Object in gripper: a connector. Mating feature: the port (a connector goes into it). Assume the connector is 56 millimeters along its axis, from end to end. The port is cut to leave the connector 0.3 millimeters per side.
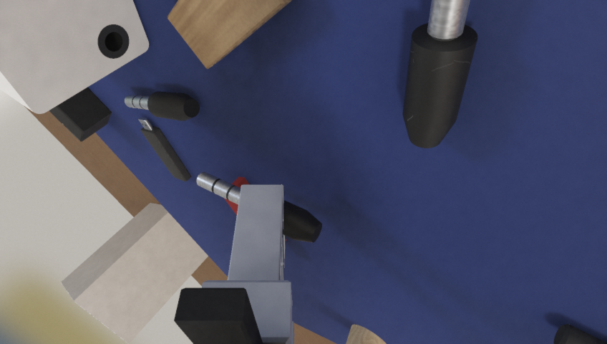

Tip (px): (200,178)
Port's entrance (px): (113,41)
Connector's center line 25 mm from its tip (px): (248,200)
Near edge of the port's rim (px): (106,36)
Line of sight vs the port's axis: 37°
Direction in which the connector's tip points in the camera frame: [-0.86, -0.35, 0.37]
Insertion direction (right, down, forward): [-0.83, -0.45, 0.34]
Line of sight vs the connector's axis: 54°
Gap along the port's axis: 37 mm
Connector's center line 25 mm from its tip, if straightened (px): (246,206)
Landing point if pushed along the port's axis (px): (140,140)
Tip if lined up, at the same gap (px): (186,78)
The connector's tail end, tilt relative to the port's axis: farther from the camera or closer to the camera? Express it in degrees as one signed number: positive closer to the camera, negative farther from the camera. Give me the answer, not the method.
+2
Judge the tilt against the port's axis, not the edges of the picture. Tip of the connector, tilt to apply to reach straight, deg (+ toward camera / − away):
2°
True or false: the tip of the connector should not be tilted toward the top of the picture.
False
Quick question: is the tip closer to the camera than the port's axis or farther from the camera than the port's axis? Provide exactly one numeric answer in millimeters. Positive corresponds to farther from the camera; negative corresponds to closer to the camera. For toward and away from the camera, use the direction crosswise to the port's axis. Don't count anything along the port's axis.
+36
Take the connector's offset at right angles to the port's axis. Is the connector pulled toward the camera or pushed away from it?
pushed
